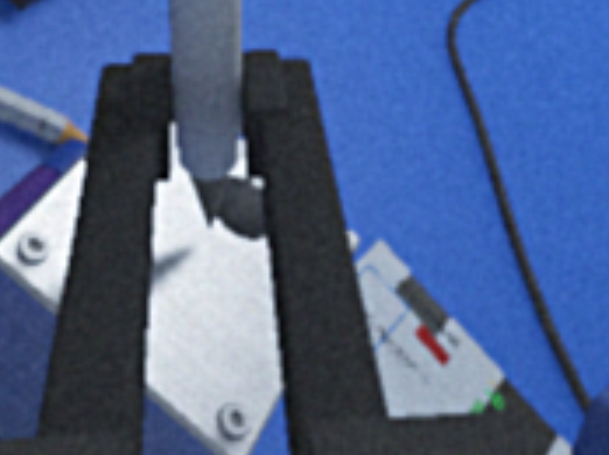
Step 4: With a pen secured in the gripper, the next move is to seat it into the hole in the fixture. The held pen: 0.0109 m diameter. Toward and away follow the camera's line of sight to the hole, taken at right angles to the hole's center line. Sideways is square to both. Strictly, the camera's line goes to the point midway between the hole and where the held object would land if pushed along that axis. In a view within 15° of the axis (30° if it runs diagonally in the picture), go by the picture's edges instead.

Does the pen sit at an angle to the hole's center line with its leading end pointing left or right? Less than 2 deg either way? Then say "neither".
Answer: Right
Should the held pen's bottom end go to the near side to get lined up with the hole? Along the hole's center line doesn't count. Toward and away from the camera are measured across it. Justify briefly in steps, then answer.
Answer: Leading end at (210, 226), hole at (242, 207)
Gap along the axis ≈ 3.5 mm
Pushed straight in, it lands at (201, 236)
Its miss has a component of 49.8 px to the near side
Scale that way ≈ 3.84 px/mm
Offset = 49.8 / 3.84 = 13.0 mm
Final answer: No
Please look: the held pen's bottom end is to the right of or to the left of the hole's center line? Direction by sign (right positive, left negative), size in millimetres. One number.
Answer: -2.3
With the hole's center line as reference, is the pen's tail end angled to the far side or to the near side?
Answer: Near side
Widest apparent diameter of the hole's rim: 76 px
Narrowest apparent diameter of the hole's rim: 54 px
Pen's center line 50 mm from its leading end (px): (205, 38)
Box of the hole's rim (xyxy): [209, 174, 275, 240]
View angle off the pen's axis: 33 deg
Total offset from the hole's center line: 13.2 mm
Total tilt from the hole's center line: 29 deg
